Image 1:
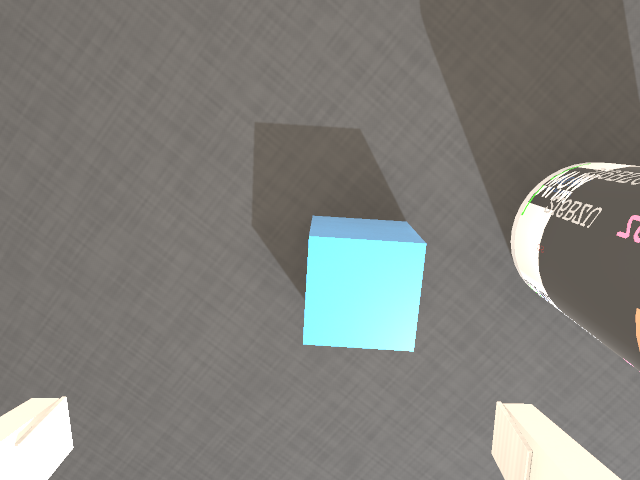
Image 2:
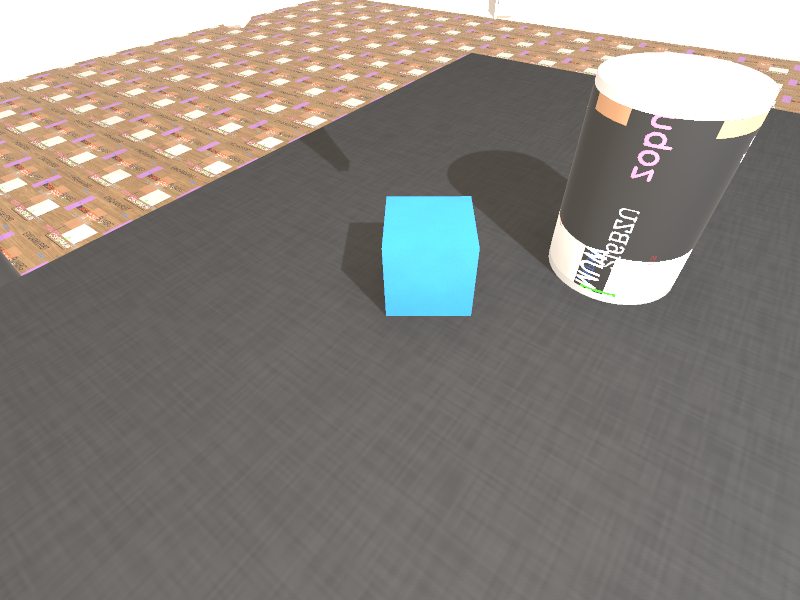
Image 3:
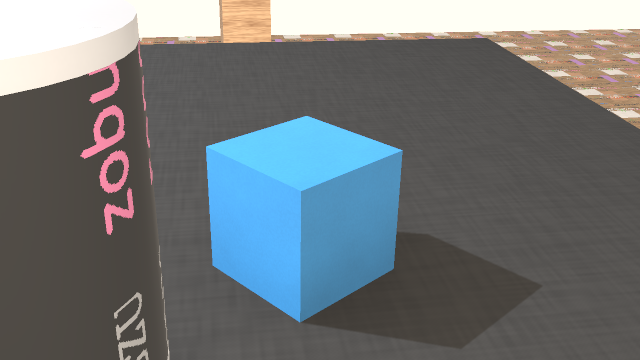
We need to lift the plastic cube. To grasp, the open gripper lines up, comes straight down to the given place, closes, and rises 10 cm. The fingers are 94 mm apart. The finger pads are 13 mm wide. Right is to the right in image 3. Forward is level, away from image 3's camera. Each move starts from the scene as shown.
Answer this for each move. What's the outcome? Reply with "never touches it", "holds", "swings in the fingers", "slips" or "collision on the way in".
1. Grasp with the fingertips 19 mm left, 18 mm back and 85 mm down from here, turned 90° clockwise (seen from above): never touches it
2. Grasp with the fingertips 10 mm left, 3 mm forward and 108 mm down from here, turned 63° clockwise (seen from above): slips
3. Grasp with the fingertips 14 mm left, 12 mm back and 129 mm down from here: holds
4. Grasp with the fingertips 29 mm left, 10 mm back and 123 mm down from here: holds
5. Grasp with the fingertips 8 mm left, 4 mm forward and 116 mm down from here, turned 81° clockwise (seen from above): holds
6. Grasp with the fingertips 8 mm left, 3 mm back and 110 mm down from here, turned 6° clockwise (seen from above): holds
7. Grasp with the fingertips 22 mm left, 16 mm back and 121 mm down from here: holds
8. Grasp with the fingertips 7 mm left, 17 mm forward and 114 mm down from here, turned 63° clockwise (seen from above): slips
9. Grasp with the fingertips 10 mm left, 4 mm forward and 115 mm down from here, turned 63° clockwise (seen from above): slips
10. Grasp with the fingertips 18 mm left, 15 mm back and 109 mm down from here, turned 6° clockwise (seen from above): holds
